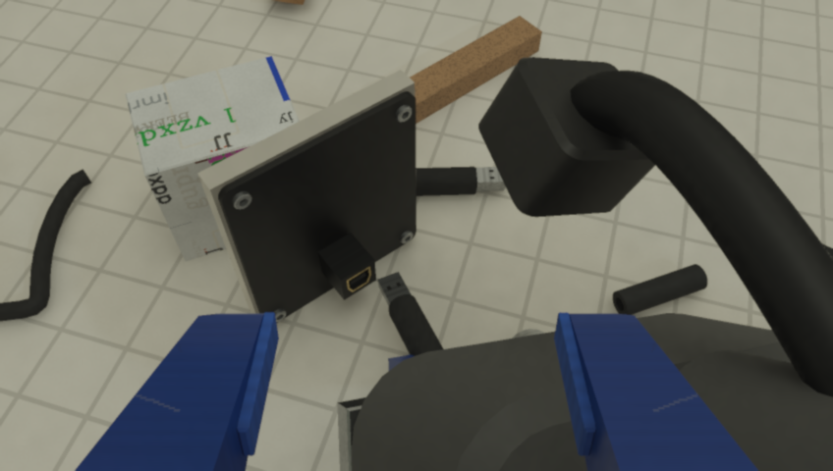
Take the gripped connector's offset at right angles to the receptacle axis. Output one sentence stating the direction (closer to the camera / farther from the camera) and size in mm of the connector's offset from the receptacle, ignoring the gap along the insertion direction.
The connector is 7 mm farther from the camera.
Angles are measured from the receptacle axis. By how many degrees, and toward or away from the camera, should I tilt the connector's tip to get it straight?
13 degrees, toward the camera.
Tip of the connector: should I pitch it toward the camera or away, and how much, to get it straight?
Toward, 13°
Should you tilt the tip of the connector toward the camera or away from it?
toward
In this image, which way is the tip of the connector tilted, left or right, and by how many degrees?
Right, 10 degrees
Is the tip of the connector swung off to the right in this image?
Yes.
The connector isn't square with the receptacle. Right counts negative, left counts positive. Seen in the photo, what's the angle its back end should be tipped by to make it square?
-10°
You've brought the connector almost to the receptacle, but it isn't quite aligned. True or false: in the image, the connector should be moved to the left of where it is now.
True
